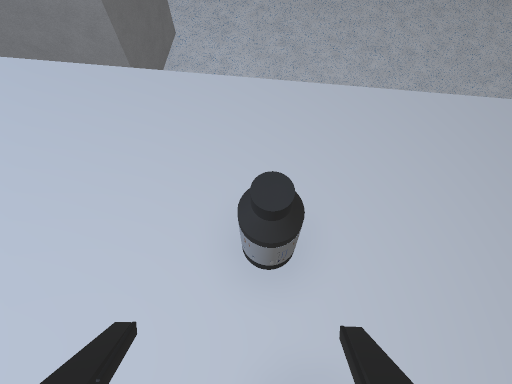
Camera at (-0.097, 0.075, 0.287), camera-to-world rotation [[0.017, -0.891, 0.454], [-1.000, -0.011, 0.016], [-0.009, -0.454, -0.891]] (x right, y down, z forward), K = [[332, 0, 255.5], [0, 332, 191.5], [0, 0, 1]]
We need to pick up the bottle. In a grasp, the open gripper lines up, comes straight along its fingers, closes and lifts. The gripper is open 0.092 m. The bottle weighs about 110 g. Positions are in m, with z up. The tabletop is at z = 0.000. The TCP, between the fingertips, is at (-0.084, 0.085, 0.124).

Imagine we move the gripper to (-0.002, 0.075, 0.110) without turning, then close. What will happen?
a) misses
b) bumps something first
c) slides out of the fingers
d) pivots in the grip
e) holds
a
